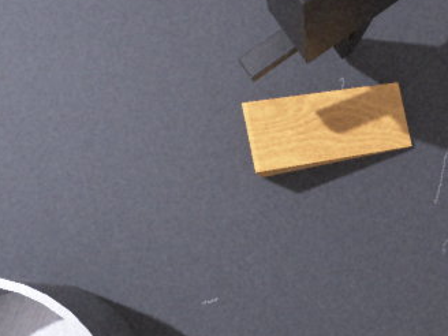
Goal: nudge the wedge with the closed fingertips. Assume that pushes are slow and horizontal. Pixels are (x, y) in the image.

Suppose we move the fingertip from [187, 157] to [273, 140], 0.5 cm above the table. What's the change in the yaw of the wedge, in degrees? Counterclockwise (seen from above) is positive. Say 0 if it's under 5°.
0
